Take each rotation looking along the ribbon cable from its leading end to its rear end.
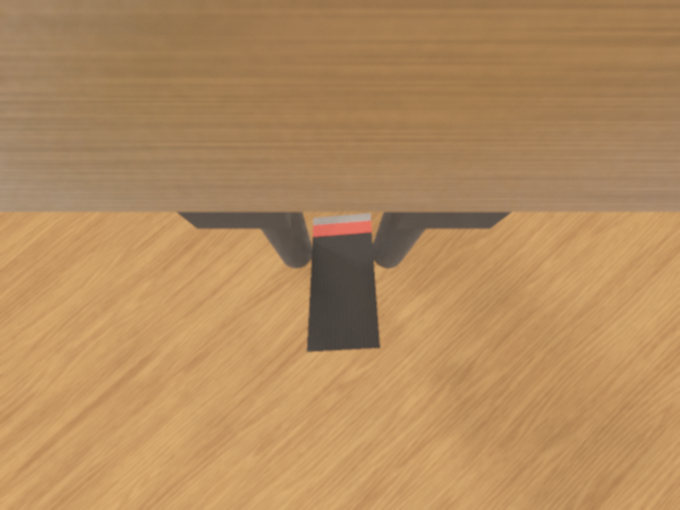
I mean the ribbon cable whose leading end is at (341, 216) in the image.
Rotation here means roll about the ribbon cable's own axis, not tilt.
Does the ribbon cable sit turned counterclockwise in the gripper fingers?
no
